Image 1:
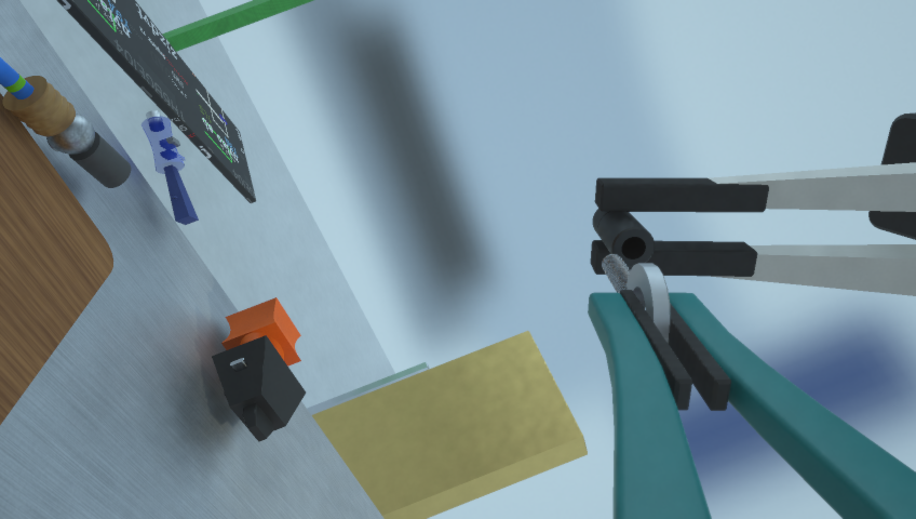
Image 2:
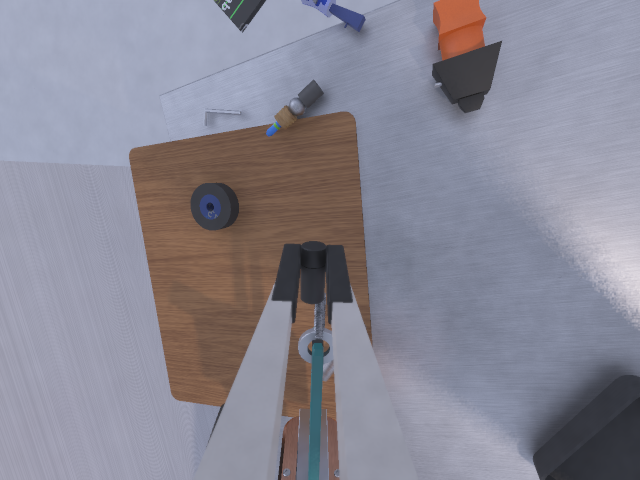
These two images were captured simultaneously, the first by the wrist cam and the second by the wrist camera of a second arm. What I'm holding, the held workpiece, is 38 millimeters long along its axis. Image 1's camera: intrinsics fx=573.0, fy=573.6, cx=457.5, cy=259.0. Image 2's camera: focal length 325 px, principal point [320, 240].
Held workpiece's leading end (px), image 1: [612, 263]
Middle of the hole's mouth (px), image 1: [633, 248]
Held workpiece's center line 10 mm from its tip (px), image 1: [622, 279]
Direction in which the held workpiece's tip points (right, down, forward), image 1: [0.03, -0.34, 0.94]
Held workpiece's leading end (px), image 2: [320, 294]
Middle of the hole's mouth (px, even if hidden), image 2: [312, 298]
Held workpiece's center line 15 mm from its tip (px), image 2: [319, 322]
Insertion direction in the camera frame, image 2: [0.03, -0.93, -0.36]
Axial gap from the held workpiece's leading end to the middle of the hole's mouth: 1 mm
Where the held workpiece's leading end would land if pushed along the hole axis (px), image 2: [320, 292]
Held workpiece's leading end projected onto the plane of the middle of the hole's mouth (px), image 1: [611, 262]
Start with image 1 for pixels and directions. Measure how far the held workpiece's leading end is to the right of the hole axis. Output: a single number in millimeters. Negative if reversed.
-5
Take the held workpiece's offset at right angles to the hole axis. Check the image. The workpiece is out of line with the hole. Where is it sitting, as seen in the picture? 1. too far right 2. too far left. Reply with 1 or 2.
2
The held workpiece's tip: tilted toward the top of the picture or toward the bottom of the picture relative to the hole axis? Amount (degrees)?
0°
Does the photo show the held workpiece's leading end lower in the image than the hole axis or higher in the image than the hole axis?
Lower
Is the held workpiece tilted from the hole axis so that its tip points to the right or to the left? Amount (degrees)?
0°
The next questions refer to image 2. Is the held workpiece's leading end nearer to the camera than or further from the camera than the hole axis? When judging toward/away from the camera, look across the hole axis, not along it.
Further
